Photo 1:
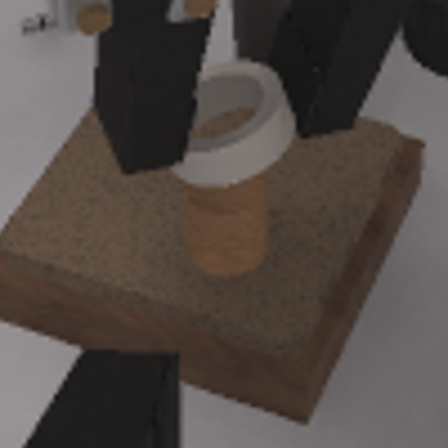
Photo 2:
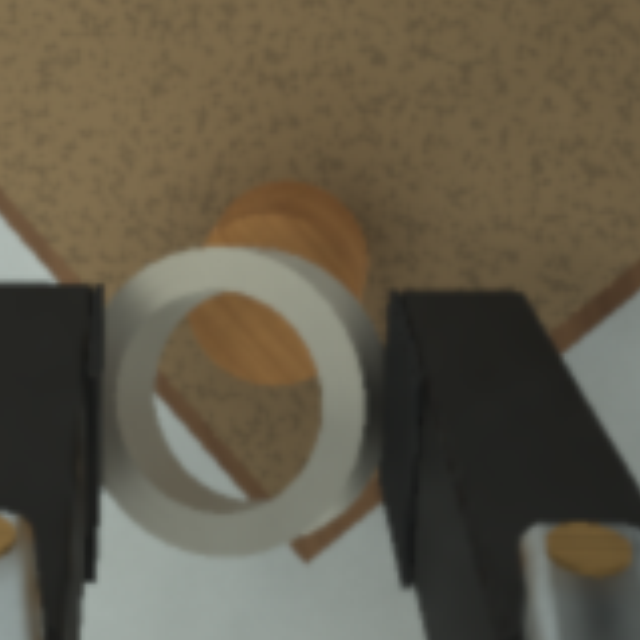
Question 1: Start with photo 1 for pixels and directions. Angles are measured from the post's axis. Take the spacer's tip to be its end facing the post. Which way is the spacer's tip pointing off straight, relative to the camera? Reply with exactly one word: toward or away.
toward
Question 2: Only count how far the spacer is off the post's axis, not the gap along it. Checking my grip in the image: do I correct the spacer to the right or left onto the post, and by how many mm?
Left, 1.4 mm
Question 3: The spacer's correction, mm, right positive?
-1.4 mm
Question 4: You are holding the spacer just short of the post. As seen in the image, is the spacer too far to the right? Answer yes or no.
Yes
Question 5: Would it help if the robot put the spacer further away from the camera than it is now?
Yes
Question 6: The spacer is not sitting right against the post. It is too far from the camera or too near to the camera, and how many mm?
Too near to the camera, by 3.7 mm.
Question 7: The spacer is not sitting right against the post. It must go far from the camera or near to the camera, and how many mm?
Far from the camera, by 3.7 mm.
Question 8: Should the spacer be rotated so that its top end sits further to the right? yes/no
yes
